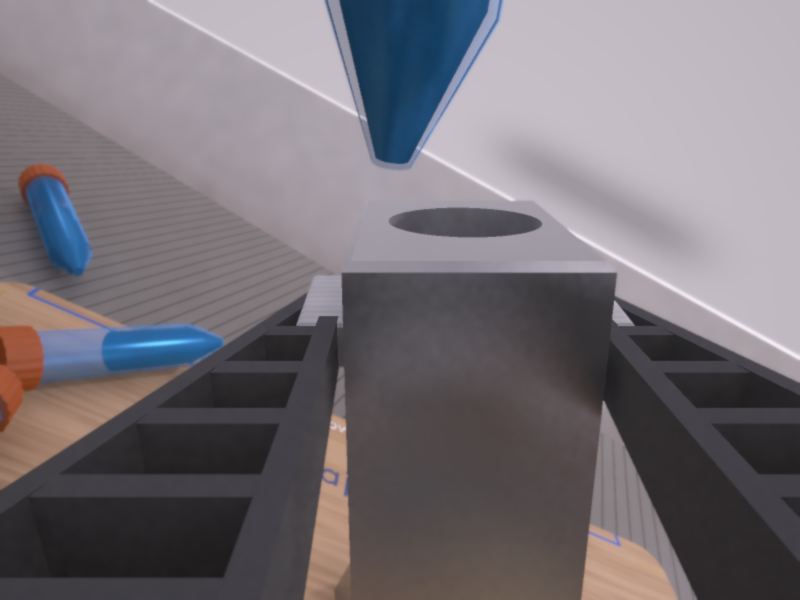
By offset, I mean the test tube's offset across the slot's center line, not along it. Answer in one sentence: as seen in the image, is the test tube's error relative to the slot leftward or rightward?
Its error is leftward.
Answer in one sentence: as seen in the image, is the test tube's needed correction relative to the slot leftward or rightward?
Its needed correction is rightward.
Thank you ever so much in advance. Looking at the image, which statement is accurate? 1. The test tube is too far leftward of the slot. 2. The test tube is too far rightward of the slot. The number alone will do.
1
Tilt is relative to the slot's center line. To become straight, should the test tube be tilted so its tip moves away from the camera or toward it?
It should be tilted so its tip moves toward the camera.
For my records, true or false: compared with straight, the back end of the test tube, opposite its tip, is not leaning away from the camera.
True
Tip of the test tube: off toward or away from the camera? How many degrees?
Away, 9°
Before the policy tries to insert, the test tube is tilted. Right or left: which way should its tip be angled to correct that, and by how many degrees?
Right, 8 degrees
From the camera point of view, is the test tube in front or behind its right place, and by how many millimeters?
In front, 7 mm
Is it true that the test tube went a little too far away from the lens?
No
